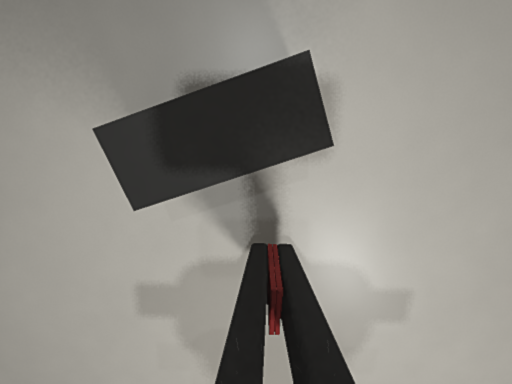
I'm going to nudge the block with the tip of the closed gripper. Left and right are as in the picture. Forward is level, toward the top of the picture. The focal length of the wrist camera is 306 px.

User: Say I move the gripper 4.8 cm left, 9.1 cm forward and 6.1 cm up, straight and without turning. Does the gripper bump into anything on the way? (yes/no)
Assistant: yes

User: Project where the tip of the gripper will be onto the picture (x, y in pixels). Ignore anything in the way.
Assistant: (84, 62)

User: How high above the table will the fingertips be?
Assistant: 7.6 cm

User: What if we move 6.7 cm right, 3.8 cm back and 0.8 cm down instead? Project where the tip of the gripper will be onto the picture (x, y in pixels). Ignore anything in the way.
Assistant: (384, 311)

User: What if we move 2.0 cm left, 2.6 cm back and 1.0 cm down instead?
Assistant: (235, 292)

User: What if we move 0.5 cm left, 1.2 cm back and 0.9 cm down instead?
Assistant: (261, 271)
